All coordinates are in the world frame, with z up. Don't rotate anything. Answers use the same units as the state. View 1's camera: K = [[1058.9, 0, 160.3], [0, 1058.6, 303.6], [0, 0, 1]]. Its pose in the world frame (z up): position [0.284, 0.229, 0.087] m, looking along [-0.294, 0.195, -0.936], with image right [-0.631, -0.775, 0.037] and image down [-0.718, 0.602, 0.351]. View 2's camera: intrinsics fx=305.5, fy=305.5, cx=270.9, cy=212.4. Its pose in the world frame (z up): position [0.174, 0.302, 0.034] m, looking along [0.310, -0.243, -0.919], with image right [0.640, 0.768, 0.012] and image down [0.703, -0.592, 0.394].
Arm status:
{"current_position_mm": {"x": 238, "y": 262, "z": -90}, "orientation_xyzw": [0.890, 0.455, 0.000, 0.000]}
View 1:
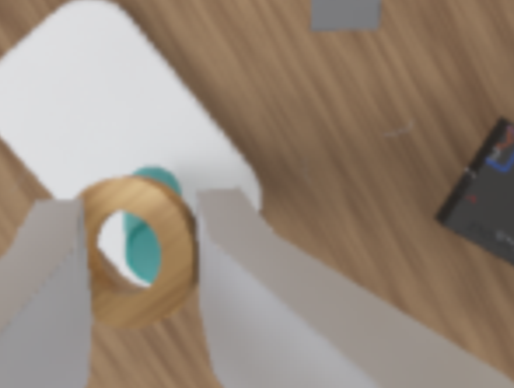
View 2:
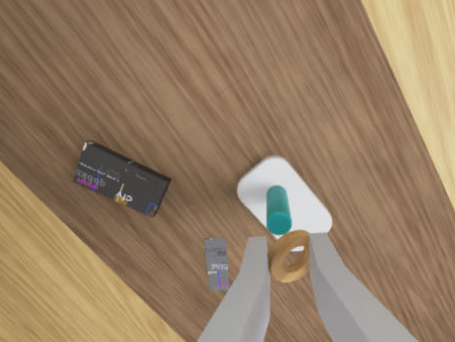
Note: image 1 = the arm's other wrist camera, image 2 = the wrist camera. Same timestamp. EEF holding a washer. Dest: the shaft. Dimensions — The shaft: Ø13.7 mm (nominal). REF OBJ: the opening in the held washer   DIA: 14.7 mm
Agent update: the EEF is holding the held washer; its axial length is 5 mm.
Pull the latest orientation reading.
[0.890, 0.455, 0.000, 0.000]
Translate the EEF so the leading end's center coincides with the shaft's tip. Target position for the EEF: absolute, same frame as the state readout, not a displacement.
{"x": 230, "y": 262, "z": -108}
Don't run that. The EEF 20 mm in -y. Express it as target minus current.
{"x": 0, "y": -20, "z": 0}
